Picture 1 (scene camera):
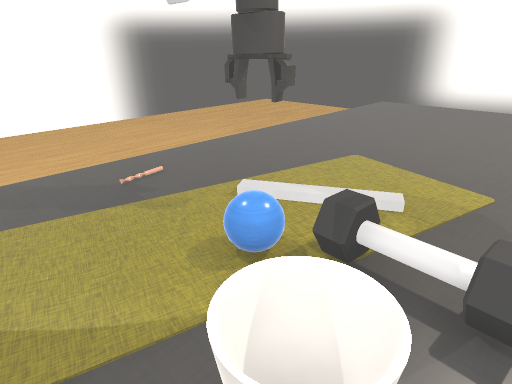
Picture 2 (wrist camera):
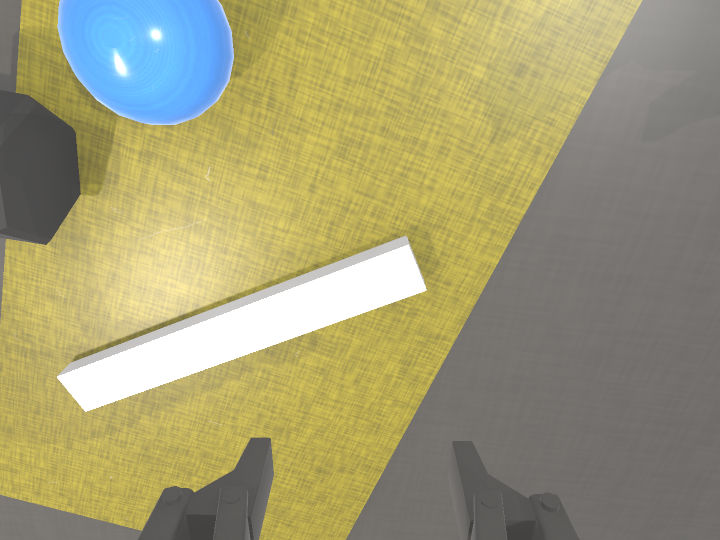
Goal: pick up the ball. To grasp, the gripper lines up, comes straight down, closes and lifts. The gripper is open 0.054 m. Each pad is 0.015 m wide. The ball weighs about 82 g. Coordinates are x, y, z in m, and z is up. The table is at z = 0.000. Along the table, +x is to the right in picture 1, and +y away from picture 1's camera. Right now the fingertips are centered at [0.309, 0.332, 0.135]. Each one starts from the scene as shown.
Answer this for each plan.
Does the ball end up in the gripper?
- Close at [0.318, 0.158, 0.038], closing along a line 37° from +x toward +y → No
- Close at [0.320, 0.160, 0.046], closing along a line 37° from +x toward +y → No
